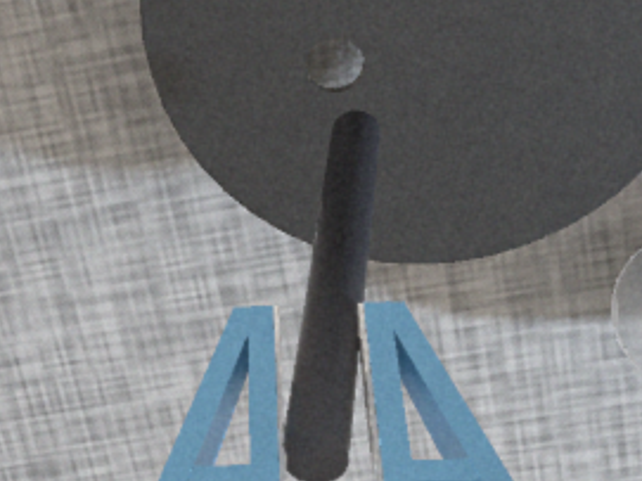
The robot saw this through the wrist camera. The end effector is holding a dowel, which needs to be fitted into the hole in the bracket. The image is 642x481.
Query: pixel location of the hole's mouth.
[334, 65]

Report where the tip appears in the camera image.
[356, 132]

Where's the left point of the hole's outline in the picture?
[306, 70]

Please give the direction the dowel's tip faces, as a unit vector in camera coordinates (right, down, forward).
[0.17, -0.50, 0.85]

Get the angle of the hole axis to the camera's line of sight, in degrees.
19

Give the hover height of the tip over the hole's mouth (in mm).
12.1

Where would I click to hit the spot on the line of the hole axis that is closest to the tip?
[339, 93]

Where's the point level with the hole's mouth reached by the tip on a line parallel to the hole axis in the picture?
[350, 101]

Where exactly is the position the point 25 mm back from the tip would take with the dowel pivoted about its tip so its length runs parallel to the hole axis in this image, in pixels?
[369, 205]

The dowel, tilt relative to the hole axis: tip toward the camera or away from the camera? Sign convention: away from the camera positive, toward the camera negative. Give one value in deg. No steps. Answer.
-4

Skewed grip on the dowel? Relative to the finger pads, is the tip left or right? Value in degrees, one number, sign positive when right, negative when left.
7

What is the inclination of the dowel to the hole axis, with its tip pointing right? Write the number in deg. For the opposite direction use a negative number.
8

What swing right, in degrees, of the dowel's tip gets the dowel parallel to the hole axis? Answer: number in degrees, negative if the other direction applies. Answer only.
-8

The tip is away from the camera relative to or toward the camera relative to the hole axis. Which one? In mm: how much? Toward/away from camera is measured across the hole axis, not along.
6.0 mm away

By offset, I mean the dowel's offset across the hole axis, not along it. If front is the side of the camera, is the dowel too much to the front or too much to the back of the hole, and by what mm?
Too much to the back, 6.0 mm.

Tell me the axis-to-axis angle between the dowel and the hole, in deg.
9
